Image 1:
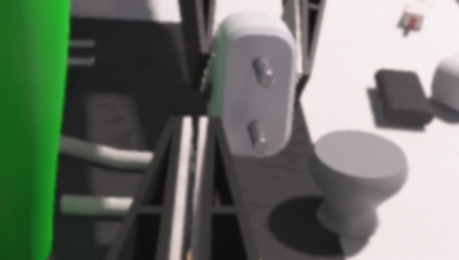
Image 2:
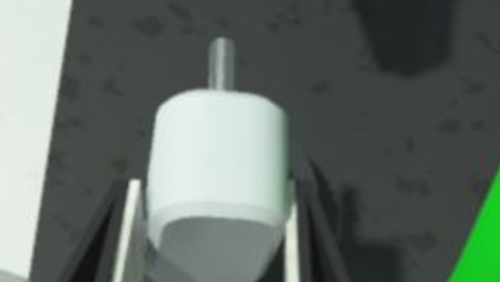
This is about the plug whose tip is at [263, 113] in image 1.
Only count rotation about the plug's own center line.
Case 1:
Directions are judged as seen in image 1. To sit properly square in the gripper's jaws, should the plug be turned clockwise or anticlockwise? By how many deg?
10.1° clockwise
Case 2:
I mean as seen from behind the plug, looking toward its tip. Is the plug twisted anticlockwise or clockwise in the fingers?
Clockwise
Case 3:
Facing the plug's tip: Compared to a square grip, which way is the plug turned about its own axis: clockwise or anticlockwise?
Anticlockwise
